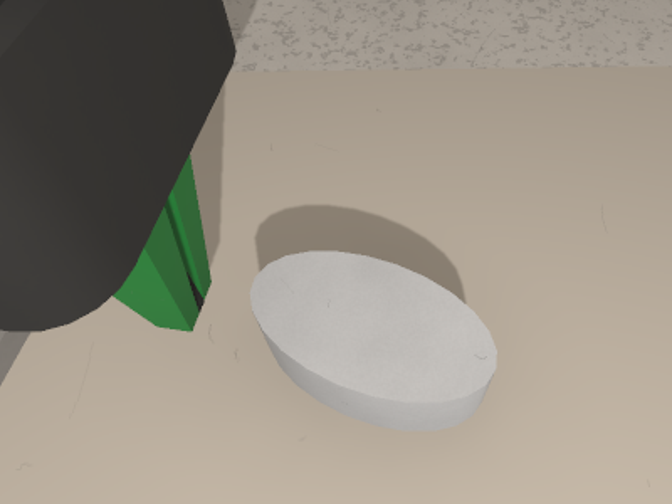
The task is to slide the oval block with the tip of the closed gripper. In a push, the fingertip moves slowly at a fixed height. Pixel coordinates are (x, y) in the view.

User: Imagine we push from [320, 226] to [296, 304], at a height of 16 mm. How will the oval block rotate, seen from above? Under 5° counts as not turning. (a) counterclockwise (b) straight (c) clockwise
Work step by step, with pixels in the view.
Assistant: In the view, it goes mostly down.
The center of mass is at [371, 340].
The push's line passes left of the center of mass.
Pushing down, left of the center of mass, turns it counterclockwise.
Answer: a
